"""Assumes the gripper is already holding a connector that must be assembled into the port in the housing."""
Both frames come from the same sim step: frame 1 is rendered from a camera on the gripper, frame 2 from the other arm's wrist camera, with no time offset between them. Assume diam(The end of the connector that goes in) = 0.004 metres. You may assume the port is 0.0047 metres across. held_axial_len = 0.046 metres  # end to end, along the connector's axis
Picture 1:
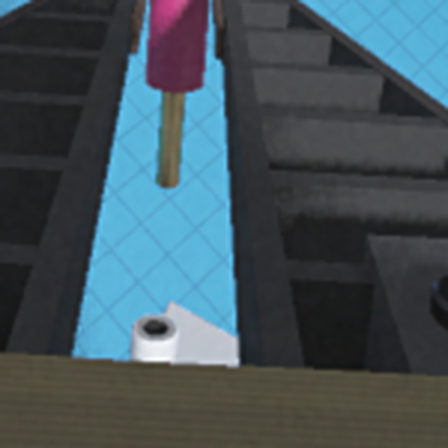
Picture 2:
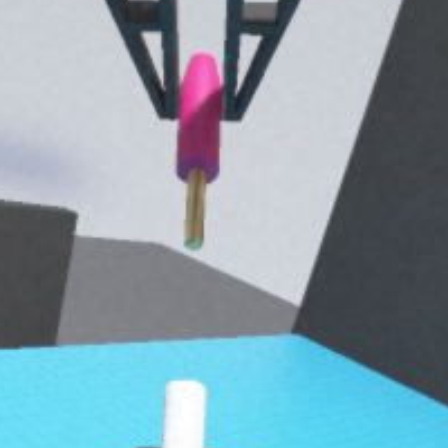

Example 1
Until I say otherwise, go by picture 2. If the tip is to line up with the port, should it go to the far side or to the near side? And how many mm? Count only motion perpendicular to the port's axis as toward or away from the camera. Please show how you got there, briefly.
Picture 2: tip at [193, 246], port at [185, 387]
Picture 1: tip at [167, 185], port at [155, 328]
Let g be the gap along the axis, d the offset away from picture 2's camera, and s the offset to the right in picture 2
s ≈ 0.2 mm
In picture 2 it looks 29.2 mm out along the axis: 0.94 g - 0.35 d = 29.2
In picture 1 it looks 21.7 mm out along the axis: 0.81 g + 0.59 d + 0.02 s = 21.7
Solving: g = 29.6 mm, d = -3.9 mm
Answer: 3.9 mm to the far side
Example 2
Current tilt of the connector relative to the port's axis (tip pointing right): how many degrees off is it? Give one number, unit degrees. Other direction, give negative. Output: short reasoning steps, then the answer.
Tip at [193, 246]
30 mm back along its center line: [199, 124]
If it were straight, that would be at [199, 124]
The difference has a component of 0.5 px left
At about 4.57 px/mm, that's 0.5 / 4.57 = 0.1 mm
Its tail end leans asin(0.1 / 30) = 0° that way
Answer: 0
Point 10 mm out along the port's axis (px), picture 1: [159, 277]
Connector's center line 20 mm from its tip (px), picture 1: [175, 70]
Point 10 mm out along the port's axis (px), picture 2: [187, 341]
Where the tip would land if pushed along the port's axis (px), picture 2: [186, 380]
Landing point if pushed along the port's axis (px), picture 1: [156, 342]
